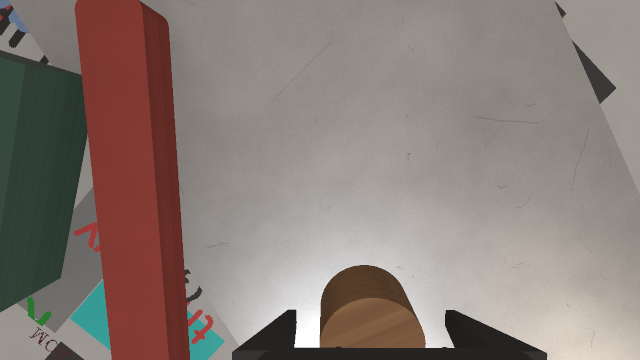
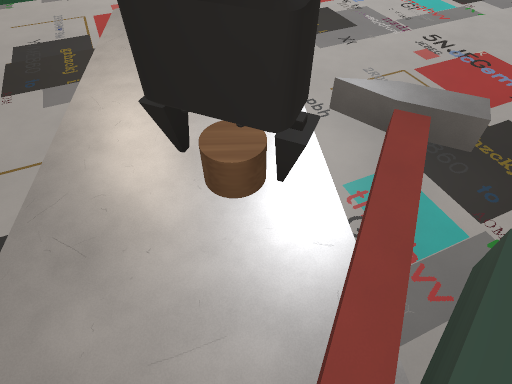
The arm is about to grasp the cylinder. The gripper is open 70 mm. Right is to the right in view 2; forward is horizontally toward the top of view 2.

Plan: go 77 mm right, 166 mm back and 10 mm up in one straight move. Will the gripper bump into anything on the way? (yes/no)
yes
